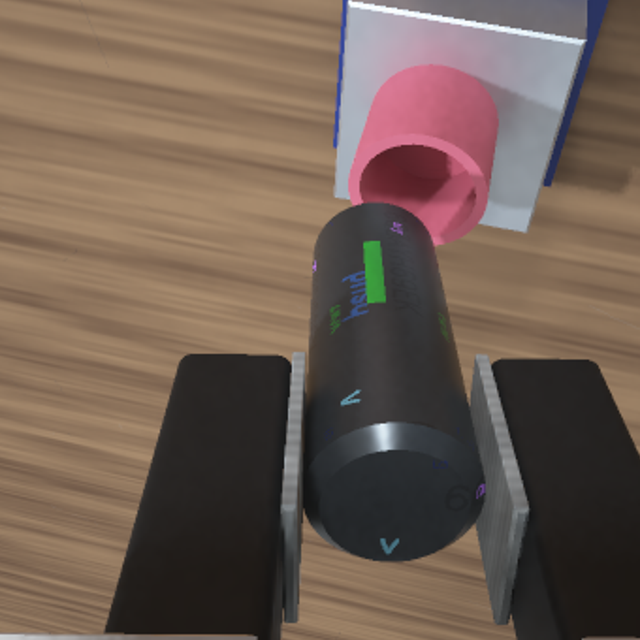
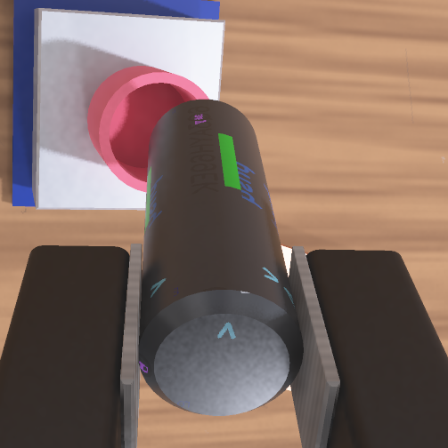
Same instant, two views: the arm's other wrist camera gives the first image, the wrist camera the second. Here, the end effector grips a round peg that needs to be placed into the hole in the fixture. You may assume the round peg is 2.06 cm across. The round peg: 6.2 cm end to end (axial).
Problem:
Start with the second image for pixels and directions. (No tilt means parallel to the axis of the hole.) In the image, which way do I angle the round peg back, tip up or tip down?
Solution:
Tip down
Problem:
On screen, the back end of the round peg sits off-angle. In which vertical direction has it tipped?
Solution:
Down
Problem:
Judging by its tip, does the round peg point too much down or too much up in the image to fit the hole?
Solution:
up
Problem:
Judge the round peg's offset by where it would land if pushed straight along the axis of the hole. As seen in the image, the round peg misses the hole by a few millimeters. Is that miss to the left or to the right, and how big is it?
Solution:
To the right, 4.9 mm
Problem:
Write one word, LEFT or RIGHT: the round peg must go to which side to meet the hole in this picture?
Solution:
LEFT
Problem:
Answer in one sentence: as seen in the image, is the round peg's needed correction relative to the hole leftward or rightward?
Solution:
Its needed correction is leftward.
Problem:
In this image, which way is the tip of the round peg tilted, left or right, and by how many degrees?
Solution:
Right, 12 degrees
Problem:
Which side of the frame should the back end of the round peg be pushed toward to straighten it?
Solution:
Right
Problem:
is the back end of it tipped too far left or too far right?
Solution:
left
